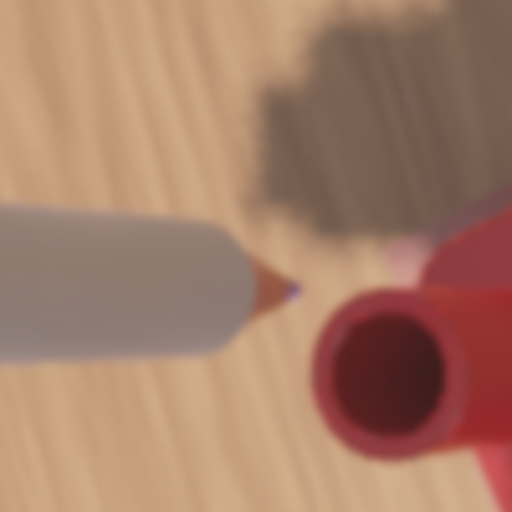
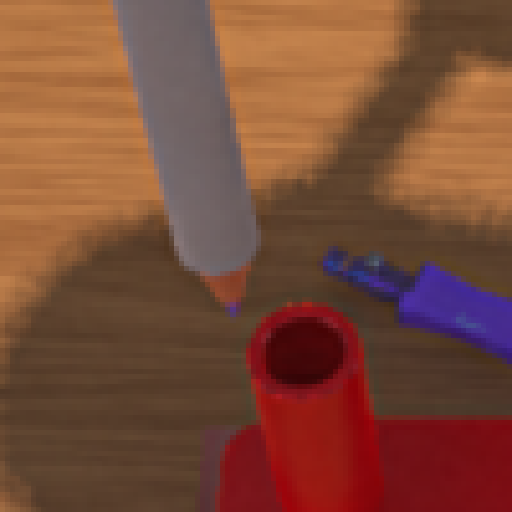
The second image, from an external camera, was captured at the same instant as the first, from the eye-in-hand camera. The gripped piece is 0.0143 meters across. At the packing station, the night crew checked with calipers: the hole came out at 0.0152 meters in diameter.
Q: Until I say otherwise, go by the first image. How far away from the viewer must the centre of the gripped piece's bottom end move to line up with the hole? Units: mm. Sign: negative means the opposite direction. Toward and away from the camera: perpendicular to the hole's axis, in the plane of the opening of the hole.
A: -4
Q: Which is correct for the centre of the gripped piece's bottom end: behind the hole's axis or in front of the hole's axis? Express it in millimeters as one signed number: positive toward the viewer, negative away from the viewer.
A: -4
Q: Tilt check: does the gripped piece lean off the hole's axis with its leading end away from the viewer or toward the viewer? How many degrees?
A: 0°
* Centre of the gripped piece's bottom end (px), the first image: (297, 290)
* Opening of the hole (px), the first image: (386, 375)
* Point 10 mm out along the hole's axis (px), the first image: (349, 377)
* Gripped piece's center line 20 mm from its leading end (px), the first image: (205, 288)
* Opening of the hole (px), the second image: (303, 350)
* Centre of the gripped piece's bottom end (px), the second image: (234, 311)
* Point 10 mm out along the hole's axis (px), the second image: (297, 321)
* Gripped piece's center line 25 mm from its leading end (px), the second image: (215, 232)
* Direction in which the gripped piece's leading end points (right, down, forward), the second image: [0.05, 0.58, 0.82]
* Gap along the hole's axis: 14 mm
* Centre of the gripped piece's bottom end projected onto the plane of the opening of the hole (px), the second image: (243, 351)
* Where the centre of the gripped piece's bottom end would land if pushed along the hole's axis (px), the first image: (351, 291)
